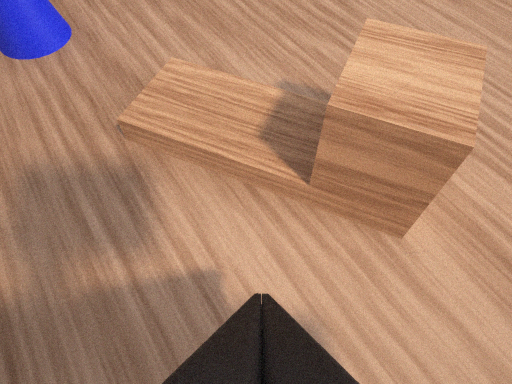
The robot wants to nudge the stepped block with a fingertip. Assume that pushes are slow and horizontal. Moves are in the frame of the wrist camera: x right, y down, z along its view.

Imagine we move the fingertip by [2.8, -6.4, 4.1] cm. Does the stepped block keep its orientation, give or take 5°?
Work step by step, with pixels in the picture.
The push goes from [261, 298] to [327, 112].
In the picture, it goes mostly up.
The center of mass is at [324, 130]. Projected to the push's height, it's at [329, 106].
The push's line passes through the center of mass.
Pushing up, through the center of mass, slides it with almost no turn.
Answer: Yes
